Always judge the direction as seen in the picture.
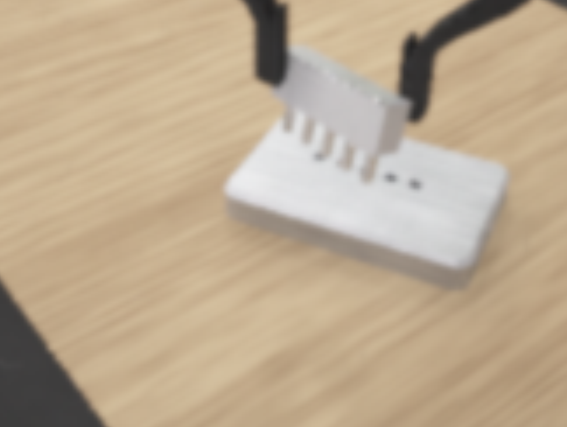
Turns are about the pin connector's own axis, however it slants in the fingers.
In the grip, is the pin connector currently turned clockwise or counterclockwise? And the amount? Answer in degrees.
25.5 deg clockwise
